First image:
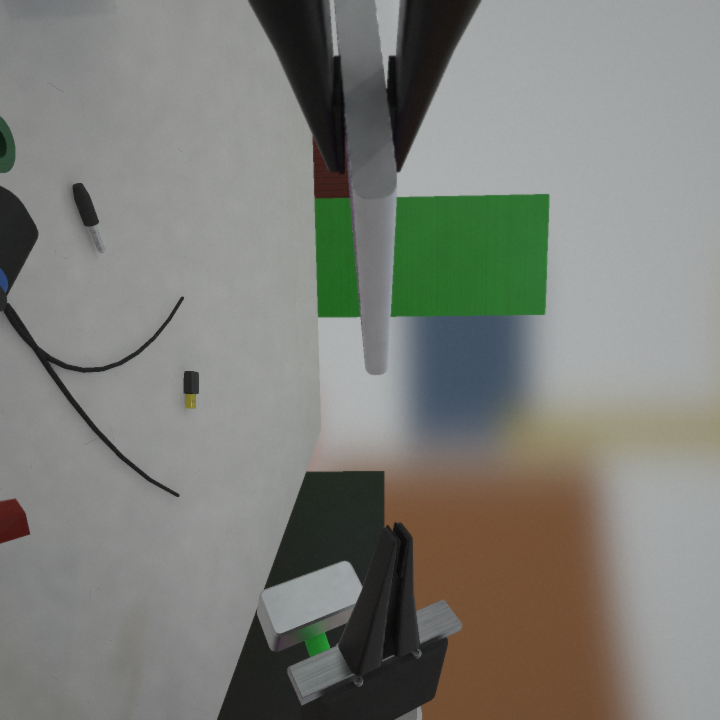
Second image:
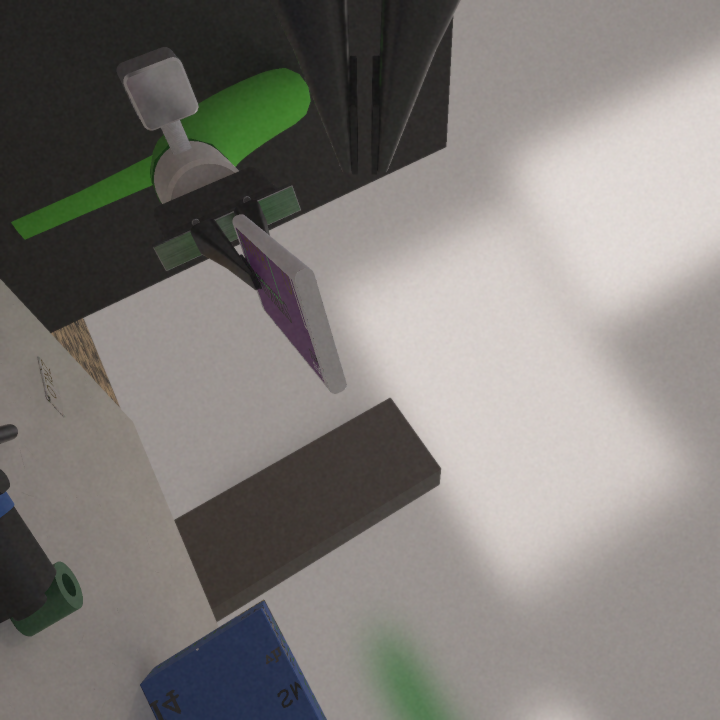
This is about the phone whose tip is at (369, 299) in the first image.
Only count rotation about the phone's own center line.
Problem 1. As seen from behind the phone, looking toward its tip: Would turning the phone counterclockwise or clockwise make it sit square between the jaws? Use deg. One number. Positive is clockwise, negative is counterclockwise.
+5.0
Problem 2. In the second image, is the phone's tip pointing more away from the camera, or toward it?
Toward
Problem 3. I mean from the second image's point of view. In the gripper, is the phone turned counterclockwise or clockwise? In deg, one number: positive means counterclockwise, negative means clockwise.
-5.0
